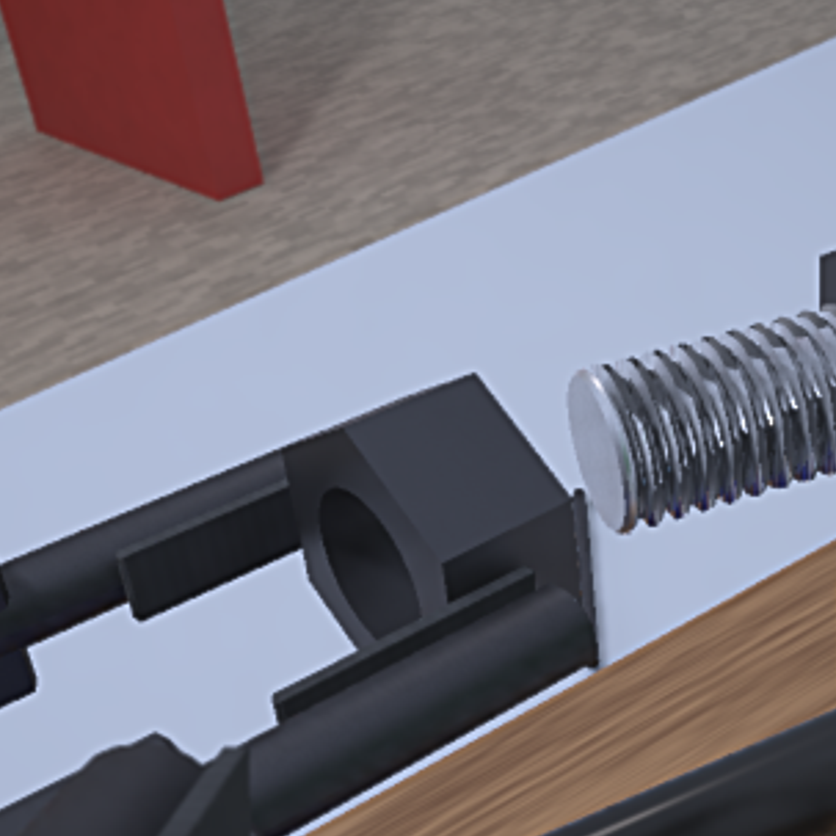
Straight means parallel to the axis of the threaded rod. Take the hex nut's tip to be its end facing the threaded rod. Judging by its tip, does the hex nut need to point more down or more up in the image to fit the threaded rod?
down
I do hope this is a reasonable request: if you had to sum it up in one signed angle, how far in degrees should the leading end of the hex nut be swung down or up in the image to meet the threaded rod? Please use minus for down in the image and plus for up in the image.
-9°
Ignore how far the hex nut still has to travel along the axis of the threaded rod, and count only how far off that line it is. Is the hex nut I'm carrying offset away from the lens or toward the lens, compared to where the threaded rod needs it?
It's offset away from the lens.
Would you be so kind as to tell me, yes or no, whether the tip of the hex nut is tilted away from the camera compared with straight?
Yes
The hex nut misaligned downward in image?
Yes
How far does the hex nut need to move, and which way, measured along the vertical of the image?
4.1 mm toward the top
